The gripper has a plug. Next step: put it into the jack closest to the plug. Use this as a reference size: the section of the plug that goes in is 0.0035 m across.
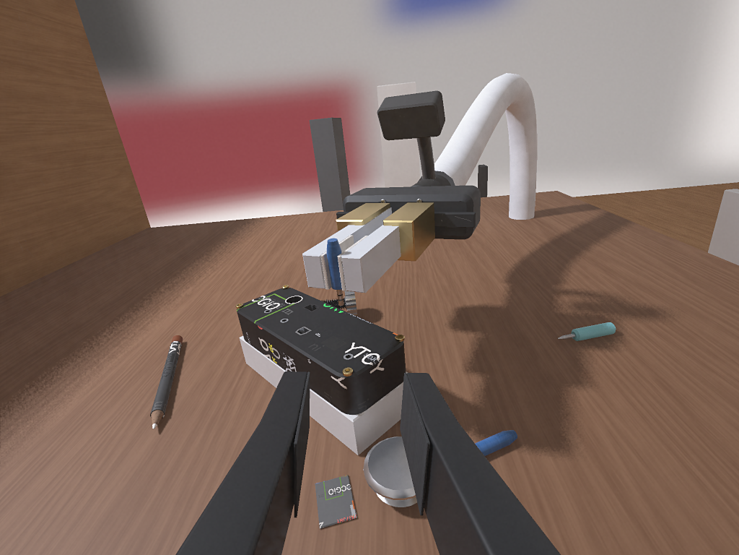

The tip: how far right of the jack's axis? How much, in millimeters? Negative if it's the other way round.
+0.3
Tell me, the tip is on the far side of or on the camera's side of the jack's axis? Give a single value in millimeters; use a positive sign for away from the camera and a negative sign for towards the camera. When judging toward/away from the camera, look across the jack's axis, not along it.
+1.3
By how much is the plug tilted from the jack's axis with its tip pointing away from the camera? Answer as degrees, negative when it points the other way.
+4
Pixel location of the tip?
[341, 305]
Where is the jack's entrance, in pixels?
[348, 356]
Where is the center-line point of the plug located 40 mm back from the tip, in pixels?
[333, 248]
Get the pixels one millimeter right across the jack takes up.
1.4
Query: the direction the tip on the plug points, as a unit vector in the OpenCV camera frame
[0.08, 0.89, 0.45]
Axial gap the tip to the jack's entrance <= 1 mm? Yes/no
No
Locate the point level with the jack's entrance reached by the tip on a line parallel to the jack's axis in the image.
[348, 355]
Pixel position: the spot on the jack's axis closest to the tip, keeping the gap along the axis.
[341, 306]
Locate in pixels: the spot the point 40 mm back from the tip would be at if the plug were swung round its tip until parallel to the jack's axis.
[333, 247]
